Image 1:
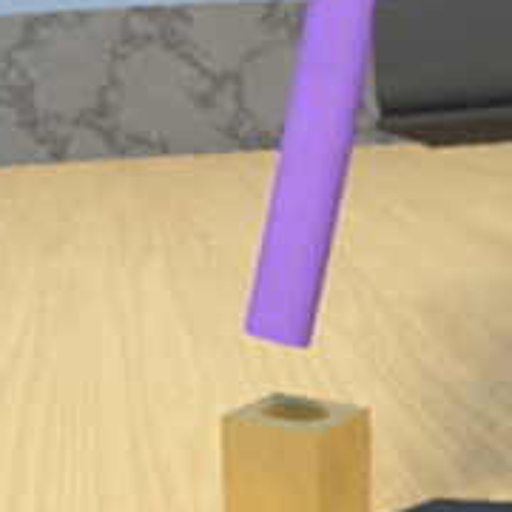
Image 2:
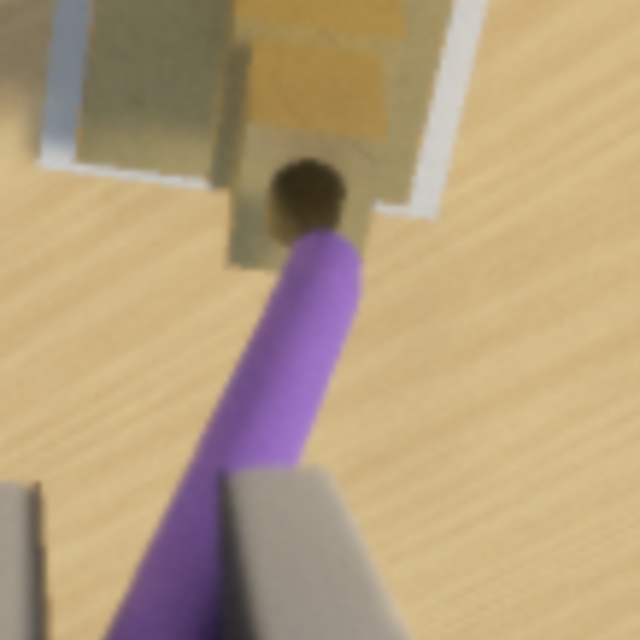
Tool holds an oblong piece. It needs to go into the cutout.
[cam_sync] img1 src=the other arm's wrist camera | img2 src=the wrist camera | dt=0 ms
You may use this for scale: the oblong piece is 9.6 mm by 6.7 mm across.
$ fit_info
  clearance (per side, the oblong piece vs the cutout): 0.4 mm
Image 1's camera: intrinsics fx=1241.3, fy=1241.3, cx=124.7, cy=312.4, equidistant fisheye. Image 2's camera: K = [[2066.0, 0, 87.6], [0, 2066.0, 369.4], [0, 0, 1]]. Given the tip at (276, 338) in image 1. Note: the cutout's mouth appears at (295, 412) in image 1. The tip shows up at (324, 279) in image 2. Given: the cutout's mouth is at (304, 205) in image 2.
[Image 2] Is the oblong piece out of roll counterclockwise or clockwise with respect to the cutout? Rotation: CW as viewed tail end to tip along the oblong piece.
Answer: counterclockwise
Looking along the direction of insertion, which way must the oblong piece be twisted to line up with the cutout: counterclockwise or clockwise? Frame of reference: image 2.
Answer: clockwise
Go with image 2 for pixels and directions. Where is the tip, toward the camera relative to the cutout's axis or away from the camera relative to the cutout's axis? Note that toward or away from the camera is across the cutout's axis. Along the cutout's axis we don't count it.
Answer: away
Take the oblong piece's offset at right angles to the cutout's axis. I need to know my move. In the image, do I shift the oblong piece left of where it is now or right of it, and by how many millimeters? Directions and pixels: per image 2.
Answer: Left of it, 2 mm
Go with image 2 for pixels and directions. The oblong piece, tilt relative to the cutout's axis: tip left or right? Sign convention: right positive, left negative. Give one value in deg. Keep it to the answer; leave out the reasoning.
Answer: 10
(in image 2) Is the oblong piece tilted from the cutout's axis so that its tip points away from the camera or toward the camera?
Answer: away
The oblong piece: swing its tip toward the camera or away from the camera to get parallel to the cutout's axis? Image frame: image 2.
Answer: toward
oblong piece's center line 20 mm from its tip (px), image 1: (307, 194)
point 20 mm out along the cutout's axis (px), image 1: (291, 270)
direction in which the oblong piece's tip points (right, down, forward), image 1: [-0.19, 0.97, 0.18]
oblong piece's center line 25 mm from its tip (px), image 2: (275, 391)
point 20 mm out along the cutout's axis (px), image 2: (304, 320)
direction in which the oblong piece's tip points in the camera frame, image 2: [0.26, -0.41, 0.88]
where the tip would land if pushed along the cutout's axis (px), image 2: (323, 219)
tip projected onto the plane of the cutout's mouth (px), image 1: (278, 414)
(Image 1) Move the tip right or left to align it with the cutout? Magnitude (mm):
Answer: right, 2 mm
